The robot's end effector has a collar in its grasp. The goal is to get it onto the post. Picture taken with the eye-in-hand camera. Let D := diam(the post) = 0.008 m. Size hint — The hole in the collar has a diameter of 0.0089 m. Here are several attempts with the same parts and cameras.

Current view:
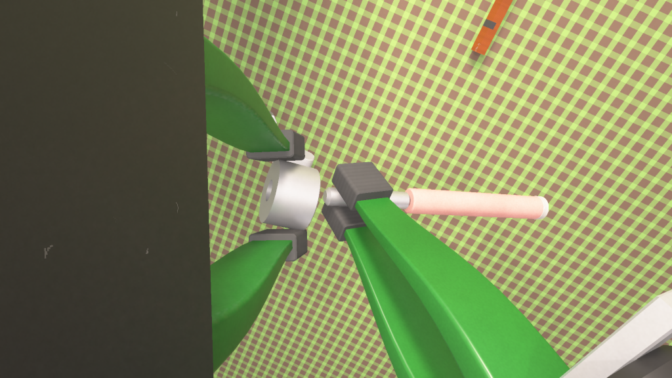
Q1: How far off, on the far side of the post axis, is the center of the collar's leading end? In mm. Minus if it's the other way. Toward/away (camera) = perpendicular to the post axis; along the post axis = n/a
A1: -2.9
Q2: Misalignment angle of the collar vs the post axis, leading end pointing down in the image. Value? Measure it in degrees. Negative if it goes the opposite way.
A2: 10
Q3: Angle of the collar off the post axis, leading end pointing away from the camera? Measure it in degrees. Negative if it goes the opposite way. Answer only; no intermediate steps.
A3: 1
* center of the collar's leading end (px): (308, 199)
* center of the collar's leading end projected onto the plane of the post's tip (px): (326, 200)

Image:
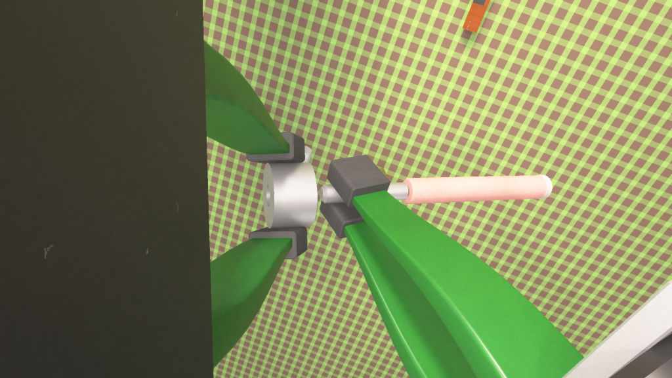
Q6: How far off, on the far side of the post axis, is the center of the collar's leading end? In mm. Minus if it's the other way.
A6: 0.0
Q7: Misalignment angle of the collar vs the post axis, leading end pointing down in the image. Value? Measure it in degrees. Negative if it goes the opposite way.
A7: 0
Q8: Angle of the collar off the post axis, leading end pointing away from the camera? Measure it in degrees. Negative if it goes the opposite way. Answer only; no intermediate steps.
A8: 0
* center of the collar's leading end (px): (308, 194)
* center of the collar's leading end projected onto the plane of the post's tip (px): (321, 193)

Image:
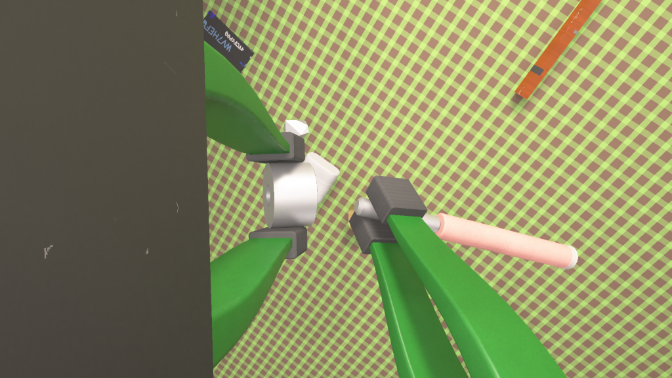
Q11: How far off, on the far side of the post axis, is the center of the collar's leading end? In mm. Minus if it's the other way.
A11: 3.4
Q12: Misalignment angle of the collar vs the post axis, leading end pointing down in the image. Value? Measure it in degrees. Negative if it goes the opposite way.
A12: -15
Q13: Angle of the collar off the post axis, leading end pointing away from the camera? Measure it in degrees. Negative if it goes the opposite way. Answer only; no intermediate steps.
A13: 1
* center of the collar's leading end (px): (308, 194)
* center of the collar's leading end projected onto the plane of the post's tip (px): (353, 205)

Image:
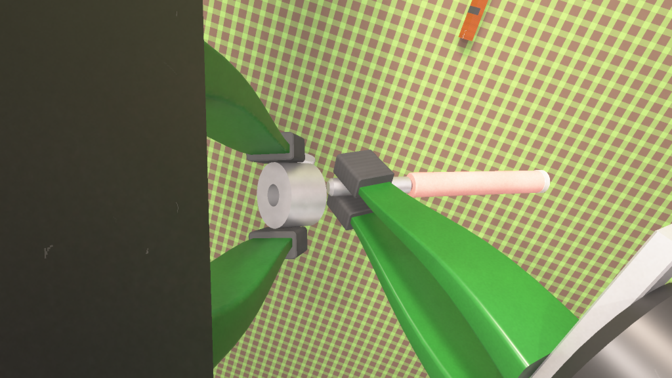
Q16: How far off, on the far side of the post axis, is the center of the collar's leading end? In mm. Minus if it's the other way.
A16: -2.6
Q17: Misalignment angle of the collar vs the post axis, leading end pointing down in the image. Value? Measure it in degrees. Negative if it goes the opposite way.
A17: 0
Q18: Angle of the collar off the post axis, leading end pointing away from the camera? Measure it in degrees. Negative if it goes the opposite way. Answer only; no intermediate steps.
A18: 20
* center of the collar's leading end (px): (307, 194)
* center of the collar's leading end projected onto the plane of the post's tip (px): (330, 193)

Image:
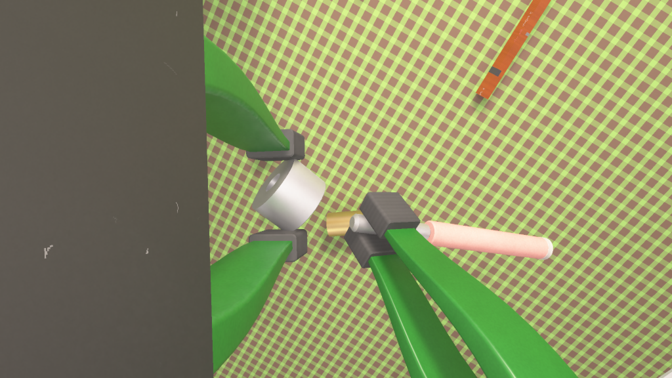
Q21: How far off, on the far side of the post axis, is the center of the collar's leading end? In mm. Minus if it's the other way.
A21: 0.2
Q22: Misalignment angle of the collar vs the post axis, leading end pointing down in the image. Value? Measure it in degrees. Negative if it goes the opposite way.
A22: 27
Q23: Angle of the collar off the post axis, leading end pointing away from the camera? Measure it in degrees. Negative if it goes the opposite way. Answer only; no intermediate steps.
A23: 1
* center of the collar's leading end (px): (304, 206)
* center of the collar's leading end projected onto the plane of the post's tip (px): (353, 213)

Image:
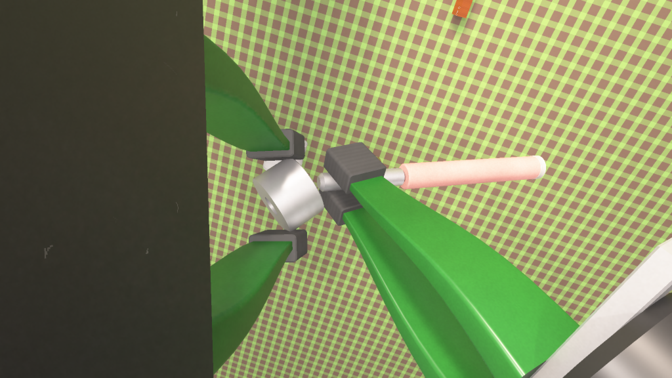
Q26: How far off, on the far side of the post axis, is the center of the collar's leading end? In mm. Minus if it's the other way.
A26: -2.1
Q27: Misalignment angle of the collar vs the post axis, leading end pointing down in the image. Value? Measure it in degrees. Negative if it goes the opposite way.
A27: -29
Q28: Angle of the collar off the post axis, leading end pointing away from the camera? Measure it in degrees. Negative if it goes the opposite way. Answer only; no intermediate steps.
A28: 0
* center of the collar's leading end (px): (305, 183)
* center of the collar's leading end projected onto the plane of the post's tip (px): (320, 182)

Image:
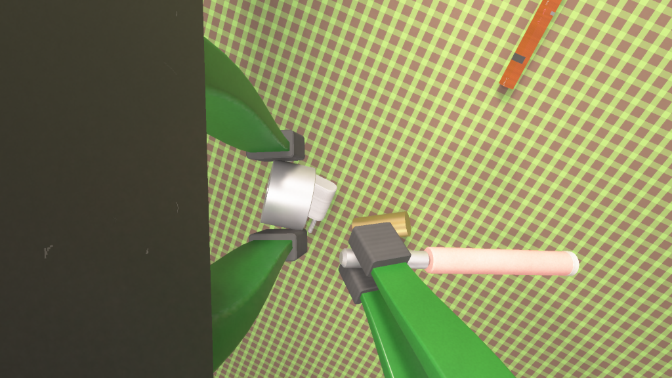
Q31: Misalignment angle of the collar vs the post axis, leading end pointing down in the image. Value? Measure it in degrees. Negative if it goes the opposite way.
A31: 9
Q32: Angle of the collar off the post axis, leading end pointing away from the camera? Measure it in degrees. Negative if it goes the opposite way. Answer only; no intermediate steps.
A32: -4
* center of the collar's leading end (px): (308, 199)
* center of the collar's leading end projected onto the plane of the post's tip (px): (344, 201)

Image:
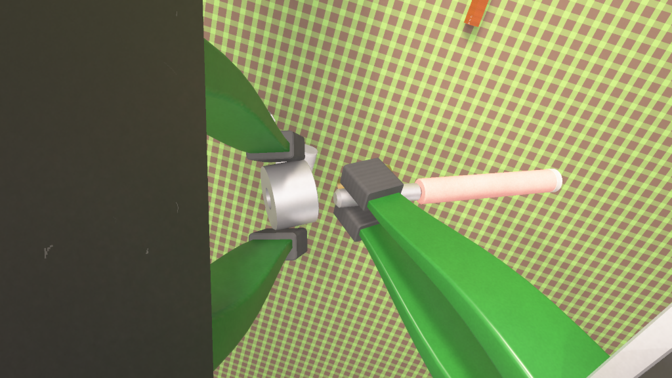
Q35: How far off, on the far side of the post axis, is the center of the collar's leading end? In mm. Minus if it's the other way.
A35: 0.2
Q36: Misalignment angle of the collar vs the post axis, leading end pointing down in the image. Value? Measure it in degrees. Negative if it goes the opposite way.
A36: -7
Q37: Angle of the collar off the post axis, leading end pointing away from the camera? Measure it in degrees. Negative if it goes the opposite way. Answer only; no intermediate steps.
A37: -1
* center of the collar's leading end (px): (308, 190)
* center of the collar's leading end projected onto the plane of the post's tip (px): (334, 188)
